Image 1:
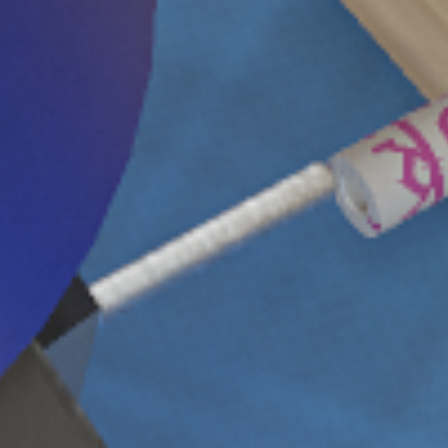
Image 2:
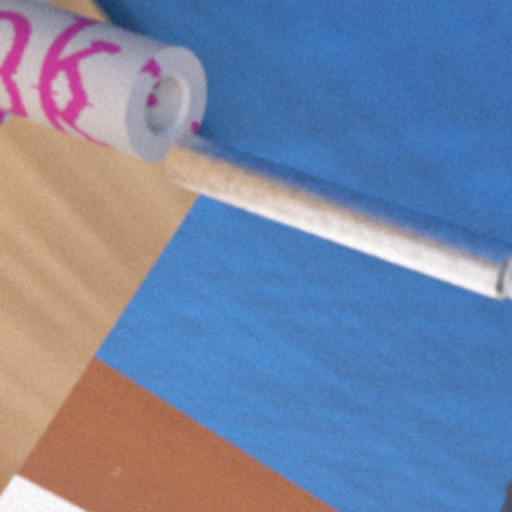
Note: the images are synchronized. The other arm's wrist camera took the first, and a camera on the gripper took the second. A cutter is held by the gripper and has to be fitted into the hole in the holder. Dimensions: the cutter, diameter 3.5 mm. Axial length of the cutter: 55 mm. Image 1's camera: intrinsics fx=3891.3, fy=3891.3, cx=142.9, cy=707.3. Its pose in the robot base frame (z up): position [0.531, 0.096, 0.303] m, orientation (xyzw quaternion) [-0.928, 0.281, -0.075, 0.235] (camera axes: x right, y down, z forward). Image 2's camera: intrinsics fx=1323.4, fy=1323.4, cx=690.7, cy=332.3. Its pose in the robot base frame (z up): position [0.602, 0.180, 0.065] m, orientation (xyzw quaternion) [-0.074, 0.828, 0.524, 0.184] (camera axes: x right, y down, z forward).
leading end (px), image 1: (328, 177)
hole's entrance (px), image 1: (353, 196)
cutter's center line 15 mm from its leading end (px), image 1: (182, 257)
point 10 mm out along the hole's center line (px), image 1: (257, 249)
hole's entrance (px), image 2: (167, 105)
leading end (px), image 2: (178, 157)
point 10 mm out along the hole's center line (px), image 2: (298, 149)
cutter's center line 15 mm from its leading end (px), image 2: (378, 227)
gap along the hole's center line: 2.0 mm
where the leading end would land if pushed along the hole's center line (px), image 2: (153, 148)
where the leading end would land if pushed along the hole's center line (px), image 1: (347, 167)
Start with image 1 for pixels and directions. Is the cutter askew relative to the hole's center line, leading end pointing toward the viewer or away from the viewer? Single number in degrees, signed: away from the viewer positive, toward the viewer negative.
0
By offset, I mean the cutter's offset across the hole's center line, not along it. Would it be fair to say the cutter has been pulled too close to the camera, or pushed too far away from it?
pulled
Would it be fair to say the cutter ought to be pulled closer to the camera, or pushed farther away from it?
pushed
